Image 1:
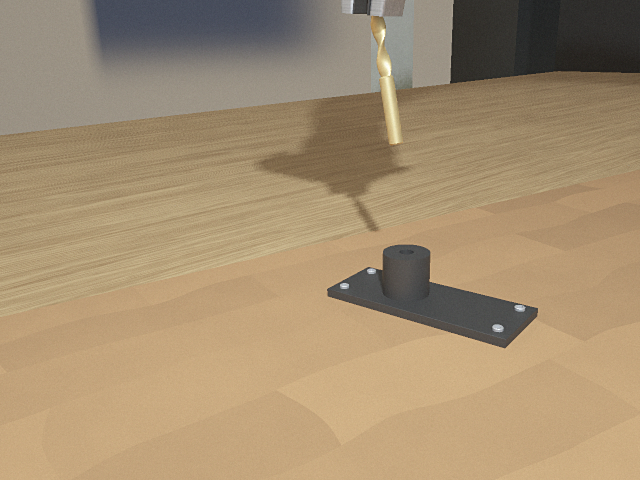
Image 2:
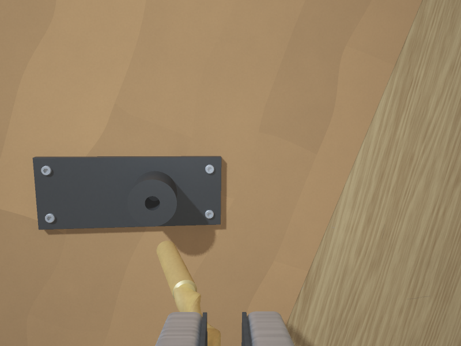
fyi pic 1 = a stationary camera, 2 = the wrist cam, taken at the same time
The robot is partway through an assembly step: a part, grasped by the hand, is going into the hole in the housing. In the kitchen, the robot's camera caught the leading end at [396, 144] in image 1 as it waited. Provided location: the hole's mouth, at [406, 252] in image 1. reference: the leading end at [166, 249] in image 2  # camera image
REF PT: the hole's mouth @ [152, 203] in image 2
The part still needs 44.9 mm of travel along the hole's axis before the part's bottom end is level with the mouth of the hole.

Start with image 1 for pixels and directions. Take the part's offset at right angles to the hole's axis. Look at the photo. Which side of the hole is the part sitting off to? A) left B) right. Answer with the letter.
A
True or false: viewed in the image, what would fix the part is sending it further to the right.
True
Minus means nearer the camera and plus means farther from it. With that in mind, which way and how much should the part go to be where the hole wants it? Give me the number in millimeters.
-5 mm
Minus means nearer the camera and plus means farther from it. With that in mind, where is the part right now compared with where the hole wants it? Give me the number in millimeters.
+5 mm
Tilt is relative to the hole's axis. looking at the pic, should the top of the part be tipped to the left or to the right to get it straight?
right
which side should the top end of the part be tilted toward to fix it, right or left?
right
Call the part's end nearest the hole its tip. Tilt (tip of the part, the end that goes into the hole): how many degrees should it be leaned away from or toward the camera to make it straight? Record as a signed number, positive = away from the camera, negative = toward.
6°
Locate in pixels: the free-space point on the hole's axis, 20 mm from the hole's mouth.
[407, 206]
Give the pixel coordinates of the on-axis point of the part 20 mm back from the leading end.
[388, 94]
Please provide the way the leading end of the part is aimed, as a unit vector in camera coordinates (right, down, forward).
[0.18, 0.96, 0.20]
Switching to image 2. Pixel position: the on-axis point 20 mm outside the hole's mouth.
[148, 218]
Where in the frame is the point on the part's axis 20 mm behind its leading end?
[179, 278]
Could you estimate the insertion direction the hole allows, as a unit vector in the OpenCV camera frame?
[-0.14, -0.19, 0.97]
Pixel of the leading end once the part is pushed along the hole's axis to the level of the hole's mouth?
[169, 207]
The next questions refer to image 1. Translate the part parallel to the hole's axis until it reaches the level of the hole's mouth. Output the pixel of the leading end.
[395, 247]
